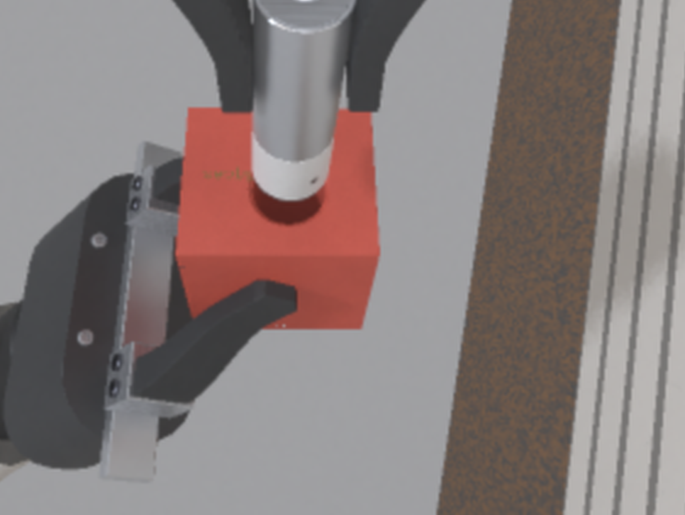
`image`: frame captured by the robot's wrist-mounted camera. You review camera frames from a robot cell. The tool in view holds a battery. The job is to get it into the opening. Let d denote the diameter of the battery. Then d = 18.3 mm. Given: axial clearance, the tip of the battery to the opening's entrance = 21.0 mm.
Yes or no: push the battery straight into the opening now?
No. Move the battery 4.6 mm to the far side. Then slide it straight in.
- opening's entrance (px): (289, 188)
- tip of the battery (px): (290, 165)
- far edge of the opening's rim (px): (289, 155)
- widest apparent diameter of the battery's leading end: 77 px
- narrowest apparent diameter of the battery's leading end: 68 px
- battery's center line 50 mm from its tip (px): (300, 40)
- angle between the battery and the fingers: 3 degrees
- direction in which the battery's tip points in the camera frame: [-0.06, 0.56, 0.82]
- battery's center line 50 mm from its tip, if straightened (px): (292, 40)
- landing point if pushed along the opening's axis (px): (289, 204)
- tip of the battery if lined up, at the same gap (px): (290, 148)
